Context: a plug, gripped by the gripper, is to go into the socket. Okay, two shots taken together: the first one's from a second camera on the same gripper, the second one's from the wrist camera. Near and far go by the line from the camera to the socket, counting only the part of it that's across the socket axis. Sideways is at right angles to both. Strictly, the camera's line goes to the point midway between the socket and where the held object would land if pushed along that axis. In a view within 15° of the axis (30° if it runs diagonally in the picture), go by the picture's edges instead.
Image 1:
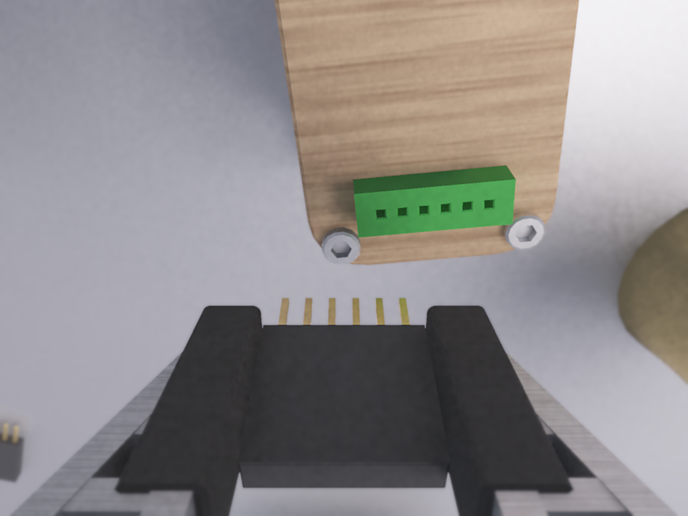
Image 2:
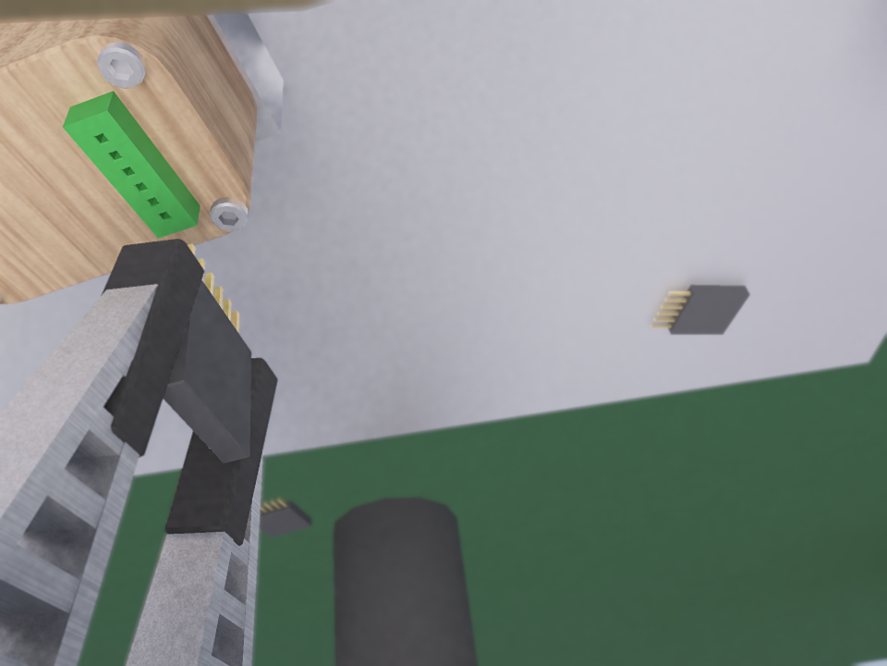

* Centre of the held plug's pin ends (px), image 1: (343, 300)
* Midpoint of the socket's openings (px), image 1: (434, 209)
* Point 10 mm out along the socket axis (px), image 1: (444, 240)
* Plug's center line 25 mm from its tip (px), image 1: (343, 438)
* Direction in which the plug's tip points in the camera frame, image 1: [0.00, -0.56, 0.83]
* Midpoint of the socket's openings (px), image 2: (134, 180)
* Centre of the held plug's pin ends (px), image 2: (214, 281)
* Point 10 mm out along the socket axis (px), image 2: (125, 218)
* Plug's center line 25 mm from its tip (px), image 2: (206, 399)
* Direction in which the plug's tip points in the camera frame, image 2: [-0.16, -0.76, 0.63]
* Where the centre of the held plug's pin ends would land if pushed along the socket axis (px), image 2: (220, 231)
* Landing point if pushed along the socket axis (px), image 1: (343, 254)
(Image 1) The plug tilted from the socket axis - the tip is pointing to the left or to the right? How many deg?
Right, 1°
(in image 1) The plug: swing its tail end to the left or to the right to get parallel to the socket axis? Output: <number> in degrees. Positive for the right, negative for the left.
+1
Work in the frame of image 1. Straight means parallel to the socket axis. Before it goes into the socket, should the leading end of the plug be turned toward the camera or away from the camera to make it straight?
away
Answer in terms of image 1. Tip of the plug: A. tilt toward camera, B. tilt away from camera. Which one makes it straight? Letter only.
B
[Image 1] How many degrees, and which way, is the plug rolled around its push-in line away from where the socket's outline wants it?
5° clockwise.
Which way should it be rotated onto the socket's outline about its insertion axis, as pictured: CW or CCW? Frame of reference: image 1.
CCW
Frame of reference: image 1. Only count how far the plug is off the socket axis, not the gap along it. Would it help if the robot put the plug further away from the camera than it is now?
No
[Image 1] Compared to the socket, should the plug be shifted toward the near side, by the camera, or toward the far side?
Toward the near side, 6 mm.
